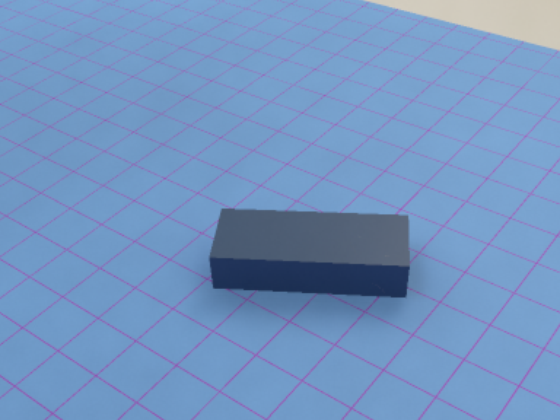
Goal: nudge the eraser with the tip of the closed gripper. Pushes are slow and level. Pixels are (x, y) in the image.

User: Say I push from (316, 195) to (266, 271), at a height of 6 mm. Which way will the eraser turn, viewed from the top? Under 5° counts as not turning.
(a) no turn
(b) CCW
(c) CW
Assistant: b
